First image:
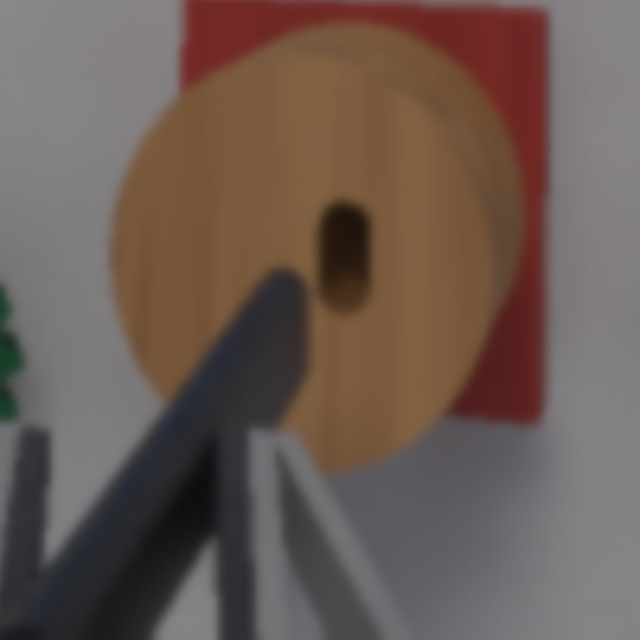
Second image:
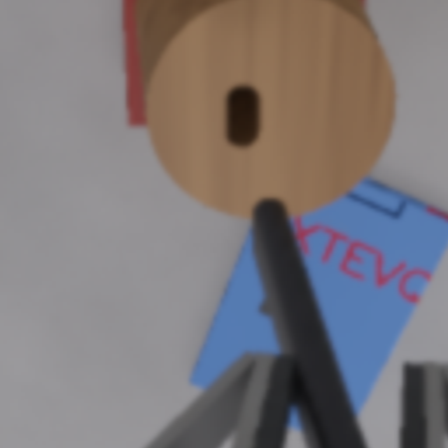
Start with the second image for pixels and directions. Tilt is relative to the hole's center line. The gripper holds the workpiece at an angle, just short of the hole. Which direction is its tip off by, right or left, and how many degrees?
Left, 2 degrees

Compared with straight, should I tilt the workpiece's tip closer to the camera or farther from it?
Closer to the camera.

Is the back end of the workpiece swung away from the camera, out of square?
No
